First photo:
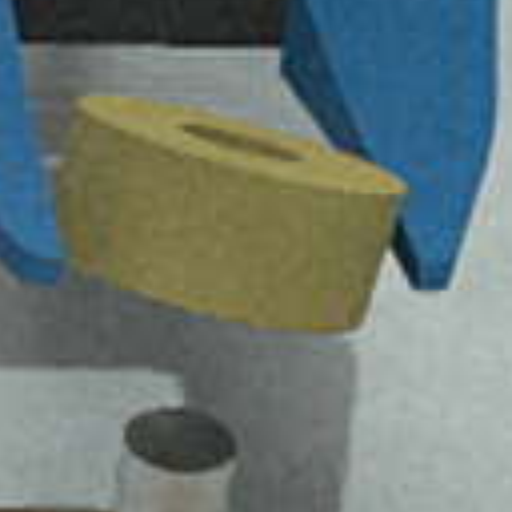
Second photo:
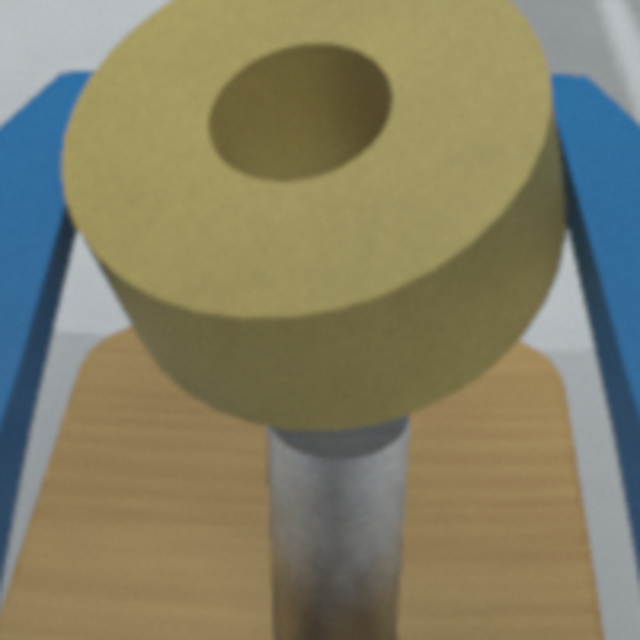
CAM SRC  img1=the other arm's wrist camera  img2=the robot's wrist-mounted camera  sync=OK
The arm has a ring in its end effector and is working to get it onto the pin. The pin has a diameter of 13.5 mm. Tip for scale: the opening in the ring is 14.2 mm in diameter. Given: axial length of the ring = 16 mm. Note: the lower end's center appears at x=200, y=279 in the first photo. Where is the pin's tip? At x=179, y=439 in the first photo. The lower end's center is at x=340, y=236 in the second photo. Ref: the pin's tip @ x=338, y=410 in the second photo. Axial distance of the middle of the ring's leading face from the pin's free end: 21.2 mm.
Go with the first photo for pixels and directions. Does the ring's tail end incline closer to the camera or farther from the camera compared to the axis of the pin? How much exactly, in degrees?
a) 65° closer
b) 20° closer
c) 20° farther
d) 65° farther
c
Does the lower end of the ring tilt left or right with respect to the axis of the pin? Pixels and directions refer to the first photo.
left
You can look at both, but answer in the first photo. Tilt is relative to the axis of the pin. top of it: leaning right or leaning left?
right
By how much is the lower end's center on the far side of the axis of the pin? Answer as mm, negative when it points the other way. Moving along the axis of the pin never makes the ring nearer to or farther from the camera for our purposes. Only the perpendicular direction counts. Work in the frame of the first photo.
1.7
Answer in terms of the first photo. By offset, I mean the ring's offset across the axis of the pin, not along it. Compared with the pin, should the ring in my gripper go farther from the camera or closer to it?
It should go closer to the camera.
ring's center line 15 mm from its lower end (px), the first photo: x=238, y=150
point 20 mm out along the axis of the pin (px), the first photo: x=201, y=296
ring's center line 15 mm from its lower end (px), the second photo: x=302, y=117
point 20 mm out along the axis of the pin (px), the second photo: x=340, y=237
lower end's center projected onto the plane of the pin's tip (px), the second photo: x=338, y=423
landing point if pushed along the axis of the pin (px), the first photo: x=177, y=431
